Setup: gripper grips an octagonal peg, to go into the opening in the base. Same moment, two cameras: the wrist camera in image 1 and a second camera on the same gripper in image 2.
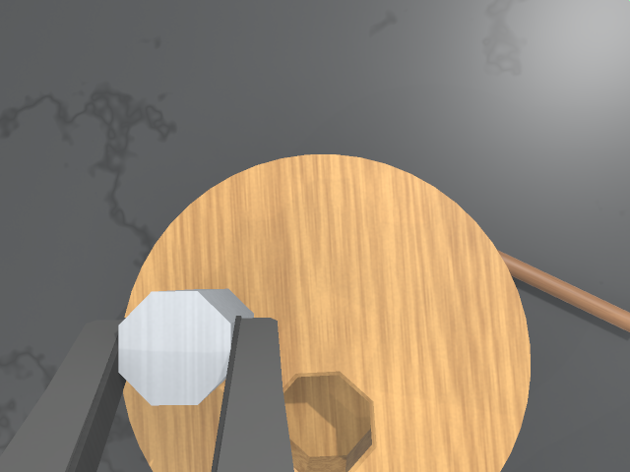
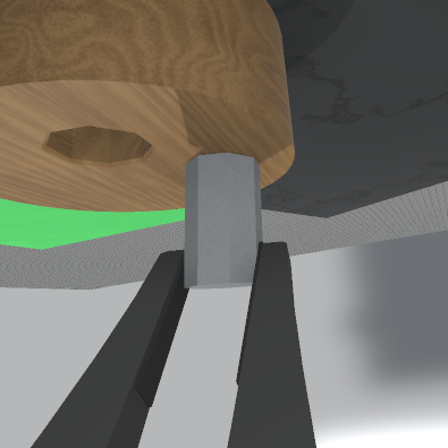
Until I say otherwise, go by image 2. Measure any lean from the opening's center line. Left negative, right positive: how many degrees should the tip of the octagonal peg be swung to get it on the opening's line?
-2°
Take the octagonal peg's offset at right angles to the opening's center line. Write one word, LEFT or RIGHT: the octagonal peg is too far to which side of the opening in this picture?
RIGHT
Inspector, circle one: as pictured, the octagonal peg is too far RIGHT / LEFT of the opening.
Right
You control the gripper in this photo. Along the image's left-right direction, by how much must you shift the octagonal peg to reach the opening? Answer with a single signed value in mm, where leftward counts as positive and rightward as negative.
+32.8 mm
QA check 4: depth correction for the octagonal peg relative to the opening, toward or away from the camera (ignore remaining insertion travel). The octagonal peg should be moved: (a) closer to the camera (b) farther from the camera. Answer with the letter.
a
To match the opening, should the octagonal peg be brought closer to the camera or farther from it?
Closer
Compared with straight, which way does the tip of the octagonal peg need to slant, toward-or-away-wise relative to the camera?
Away from the camera
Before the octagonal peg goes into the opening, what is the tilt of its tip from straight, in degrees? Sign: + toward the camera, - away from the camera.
+2°
